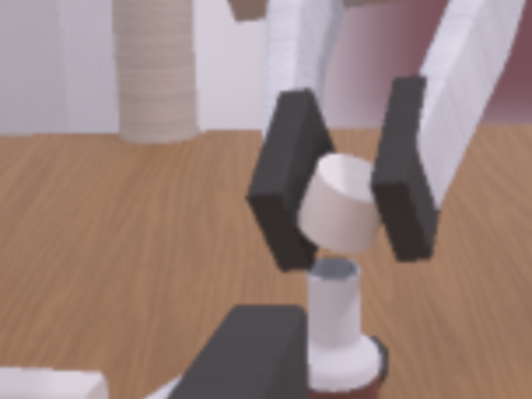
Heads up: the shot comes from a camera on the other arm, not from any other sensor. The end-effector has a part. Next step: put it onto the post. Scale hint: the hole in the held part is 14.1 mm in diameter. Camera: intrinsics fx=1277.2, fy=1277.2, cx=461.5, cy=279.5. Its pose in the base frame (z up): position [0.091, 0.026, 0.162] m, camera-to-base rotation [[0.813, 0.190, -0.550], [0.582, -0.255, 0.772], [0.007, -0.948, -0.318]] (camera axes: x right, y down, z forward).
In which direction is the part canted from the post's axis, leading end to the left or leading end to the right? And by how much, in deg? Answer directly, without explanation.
20° left

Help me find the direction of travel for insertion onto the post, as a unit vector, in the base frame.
[-0.12, 0.12, -0.99]

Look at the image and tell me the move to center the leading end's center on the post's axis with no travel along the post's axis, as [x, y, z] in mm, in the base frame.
[-0.9, 0.6, 0.2]

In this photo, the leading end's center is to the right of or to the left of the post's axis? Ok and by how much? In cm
0.02 cm right

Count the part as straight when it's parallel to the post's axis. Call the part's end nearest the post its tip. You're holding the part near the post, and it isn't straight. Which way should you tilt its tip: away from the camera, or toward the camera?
toward

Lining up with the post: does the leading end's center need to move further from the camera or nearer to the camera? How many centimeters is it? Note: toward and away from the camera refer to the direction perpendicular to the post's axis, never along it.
0.11 cm further

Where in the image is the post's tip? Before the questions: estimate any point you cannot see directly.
(333, 268)

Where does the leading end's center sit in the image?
(334, 230)

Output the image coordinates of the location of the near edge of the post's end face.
(334, 281)

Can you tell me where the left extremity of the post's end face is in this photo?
(306, 268)

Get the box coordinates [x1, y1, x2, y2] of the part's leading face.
[296, 206, 371, 255]

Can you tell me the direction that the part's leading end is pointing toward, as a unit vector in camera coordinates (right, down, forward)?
[-0.39, 0.77, 0.51]

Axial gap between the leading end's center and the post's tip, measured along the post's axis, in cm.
1.07 cm

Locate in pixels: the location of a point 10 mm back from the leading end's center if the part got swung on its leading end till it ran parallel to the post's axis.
(333, 191)

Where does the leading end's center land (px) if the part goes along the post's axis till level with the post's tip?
(334, 270)

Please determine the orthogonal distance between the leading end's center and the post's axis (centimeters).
0.11
